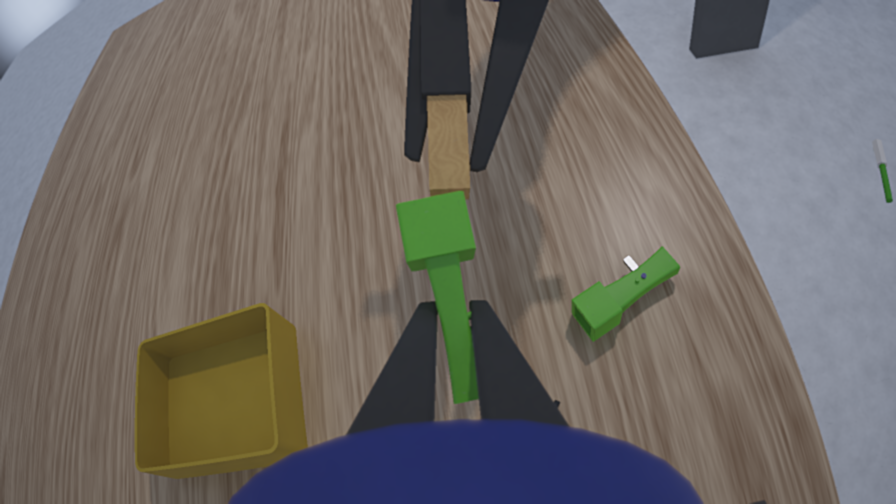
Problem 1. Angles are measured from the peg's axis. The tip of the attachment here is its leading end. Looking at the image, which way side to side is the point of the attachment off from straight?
Left
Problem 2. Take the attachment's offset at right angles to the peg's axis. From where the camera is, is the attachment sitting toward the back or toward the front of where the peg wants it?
front
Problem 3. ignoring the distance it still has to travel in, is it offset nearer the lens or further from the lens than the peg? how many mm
nearer the lens, 18.4 mm
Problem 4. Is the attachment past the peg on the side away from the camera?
No
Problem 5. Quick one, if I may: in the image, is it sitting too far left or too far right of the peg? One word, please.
left
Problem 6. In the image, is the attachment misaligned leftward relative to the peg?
Yes
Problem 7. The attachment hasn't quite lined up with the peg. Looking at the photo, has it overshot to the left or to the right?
It has overshot to the left.
